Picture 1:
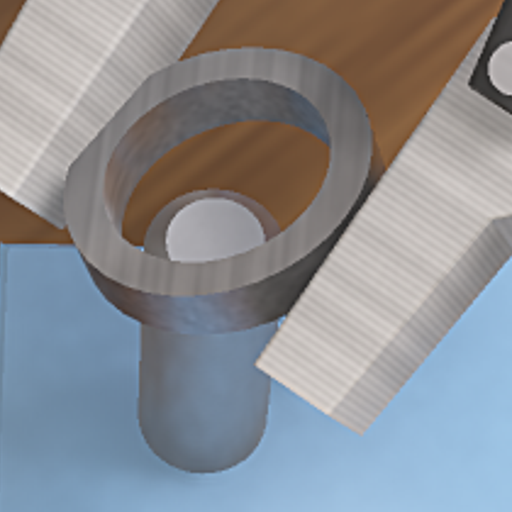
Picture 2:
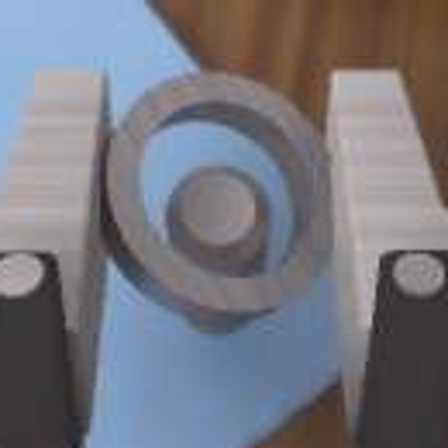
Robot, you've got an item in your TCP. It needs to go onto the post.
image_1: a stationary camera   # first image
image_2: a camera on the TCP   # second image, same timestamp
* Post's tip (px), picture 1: (215, 241)
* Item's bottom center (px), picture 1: (233, 210)
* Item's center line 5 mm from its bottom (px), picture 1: (218, 173)
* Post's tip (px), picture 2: (218, 209)
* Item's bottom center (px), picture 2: (211, 204)
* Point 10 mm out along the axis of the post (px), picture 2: (218, 177)
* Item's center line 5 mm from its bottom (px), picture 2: (227, 188)
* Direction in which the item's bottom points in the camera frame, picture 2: [-0.39, 0.41, 0.83]
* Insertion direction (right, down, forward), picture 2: [-0.03, 0.42, 0.91]
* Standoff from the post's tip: 4.9 mm
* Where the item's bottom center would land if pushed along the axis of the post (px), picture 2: (211, 219)
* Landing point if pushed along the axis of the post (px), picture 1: (231, 236)
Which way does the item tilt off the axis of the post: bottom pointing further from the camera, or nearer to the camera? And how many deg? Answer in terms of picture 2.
1° nearer
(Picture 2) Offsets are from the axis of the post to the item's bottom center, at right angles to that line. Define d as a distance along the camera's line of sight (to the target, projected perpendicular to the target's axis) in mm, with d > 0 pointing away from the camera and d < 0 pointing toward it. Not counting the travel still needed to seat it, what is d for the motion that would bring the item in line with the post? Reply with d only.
1.2
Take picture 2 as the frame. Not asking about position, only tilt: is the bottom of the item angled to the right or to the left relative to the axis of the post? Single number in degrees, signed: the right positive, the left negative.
-21
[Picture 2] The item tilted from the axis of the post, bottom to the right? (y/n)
No
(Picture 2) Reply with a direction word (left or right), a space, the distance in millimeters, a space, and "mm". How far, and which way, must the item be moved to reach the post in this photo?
right 0.8 mm
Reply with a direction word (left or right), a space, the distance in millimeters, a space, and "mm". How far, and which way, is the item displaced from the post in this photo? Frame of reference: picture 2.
left 0.8 mm
